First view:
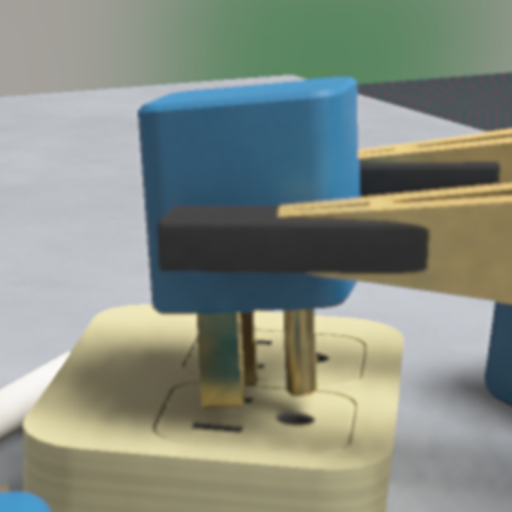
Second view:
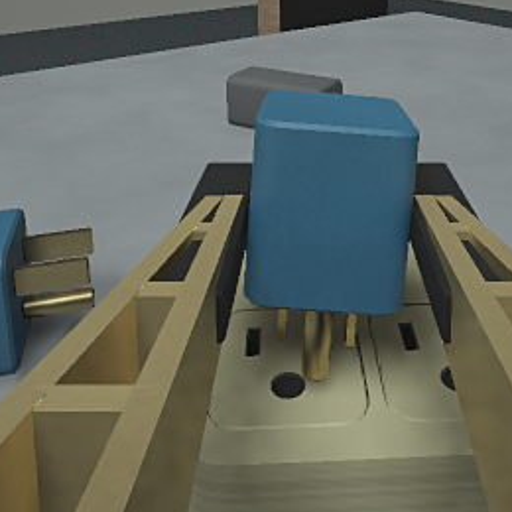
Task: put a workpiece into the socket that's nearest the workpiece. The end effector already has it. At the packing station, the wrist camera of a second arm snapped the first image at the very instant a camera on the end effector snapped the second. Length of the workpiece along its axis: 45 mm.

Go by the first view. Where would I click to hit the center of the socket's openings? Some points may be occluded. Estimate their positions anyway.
(256, 415)

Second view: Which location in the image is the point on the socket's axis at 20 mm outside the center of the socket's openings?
(286, 260)

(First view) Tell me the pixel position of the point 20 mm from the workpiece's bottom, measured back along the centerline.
(257, 264)

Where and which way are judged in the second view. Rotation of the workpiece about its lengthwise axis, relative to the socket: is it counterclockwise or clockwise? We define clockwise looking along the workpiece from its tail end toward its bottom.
Clockwise

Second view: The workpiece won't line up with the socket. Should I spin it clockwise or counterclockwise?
Spin it 3° counterclockwise.

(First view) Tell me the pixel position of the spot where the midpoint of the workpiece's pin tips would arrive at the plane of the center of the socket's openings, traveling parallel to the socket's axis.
(262, 405)

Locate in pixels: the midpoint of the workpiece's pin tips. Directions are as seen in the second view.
(314, 352)

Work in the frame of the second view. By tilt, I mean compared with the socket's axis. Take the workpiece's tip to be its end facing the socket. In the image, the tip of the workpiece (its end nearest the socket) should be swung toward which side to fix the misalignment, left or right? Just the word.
right

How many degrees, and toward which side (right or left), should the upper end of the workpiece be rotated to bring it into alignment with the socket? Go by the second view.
5° to the left

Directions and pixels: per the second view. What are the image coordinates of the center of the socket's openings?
(287, 360)

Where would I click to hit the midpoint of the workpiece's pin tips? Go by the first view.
(263, 394)

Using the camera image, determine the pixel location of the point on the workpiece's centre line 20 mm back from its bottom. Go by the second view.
(323, 245)

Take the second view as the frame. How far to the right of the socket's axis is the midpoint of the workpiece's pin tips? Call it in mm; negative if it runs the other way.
5

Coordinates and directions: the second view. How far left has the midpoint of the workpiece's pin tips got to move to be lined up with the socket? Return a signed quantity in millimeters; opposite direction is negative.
5

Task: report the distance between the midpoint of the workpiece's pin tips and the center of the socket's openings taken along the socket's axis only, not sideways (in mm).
2 mm

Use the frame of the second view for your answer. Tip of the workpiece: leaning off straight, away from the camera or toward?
Toward

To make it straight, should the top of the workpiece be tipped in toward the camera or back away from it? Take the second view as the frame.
It should be tipped 7 degrees in toward the camera.

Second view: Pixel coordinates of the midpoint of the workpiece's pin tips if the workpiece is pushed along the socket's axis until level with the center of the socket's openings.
(314, 360)
